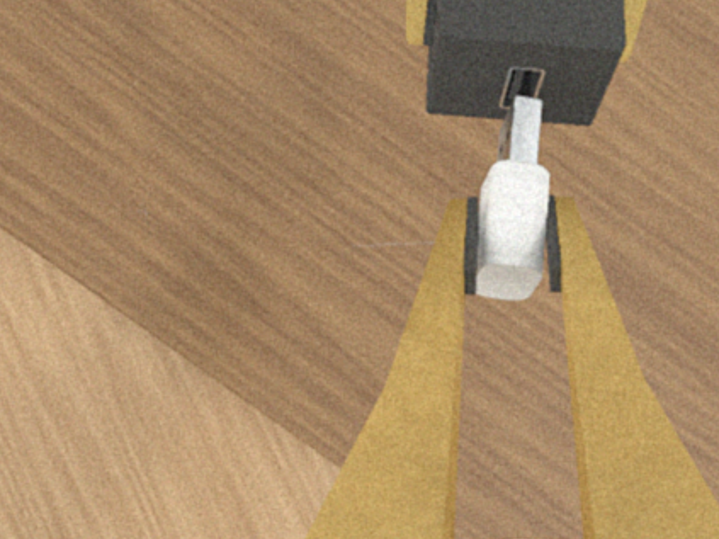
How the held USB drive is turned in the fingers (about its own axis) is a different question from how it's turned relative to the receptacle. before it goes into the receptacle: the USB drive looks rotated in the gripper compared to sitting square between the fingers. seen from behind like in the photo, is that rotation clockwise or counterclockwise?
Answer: clockwise

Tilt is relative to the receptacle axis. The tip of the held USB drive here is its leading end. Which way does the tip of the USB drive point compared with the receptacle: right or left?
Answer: Right

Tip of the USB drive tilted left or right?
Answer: Right

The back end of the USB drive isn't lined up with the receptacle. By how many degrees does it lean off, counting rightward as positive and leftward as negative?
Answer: -4°
